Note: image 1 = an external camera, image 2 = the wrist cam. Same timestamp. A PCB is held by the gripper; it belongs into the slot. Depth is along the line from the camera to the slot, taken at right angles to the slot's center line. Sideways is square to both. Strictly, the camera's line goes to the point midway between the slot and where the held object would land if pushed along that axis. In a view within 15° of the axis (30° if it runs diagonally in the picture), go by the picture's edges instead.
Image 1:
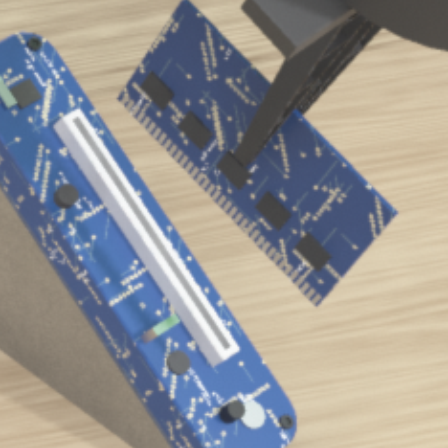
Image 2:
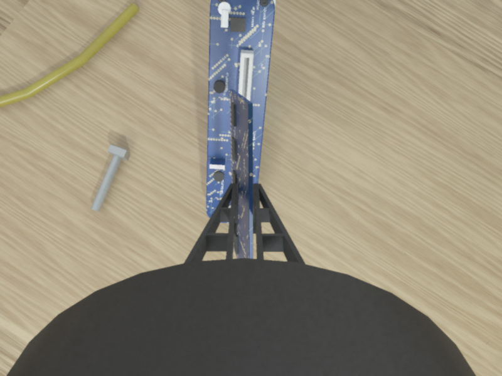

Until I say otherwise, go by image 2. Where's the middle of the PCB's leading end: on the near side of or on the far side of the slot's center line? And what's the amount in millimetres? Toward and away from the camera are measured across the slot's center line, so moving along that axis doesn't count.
Far side, 4.1 mm

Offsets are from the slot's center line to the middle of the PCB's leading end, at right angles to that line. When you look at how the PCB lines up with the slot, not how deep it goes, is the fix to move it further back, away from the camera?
No

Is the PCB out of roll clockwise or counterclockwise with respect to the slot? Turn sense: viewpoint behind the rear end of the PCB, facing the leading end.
Counterclockwise

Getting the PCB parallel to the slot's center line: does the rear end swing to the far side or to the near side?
Far side

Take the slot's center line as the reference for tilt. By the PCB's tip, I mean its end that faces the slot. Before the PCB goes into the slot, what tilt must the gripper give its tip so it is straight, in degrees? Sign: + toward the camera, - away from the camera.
+12°

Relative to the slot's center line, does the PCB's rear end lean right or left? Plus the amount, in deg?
Right, 10°
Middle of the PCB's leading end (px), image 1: (216, 200)
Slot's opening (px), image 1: (151, 232)
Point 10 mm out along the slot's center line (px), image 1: (166, 220)
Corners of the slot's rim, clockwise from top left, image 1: (73, 122), (79, 118), (230, 344), (223, 348)
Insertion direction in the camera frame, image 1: [-0.33, 0.36, 0.87]
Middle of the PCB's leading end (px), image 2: (233, 173)
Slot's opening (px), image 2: (242, 129)
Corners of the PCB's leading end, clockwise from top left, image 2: (229, 93), (233, 92), (236, 243), (232, 243)
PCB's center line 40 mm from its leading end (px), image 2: (250, 207)
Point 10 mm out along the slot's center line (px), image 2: (241, 137)
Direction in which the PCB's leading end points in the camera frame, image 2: [-0.20, -0.34, 0.92]
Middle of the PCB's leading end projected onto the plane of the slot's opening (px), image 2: (235, 136)
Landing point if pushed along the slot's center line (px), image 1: (150, 250)

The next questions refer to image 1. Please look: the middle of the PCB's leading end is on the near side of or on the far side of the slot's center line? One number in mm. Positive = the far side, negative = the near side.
-3.6

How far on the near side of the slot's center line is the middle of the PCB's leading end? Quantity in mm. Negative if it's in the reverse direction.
3.6
